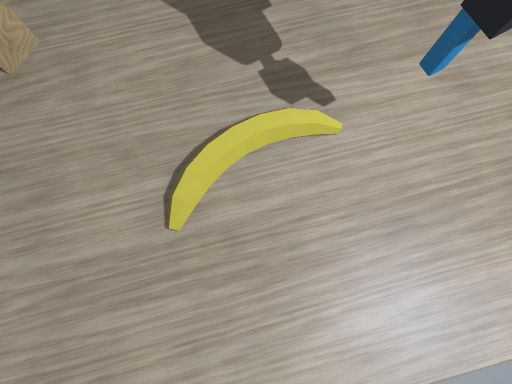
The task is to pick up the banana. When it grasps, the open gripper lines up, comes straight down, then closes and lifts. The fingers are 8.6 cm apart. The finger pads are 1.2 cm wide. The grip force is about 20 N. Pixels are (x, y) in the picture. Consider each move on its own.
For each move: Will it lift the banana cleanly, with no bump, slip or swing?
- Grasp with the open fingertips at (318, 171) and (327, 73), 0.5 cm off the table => Yes.
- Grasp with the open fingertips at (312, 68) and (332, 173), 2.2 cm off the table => No.
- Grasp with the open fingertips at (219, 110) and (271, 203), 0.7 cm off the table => Yes.
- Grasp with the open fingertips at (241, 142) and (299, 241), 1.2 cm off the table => No.
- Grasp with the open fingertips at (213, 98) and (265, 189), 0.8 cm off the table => Yes.
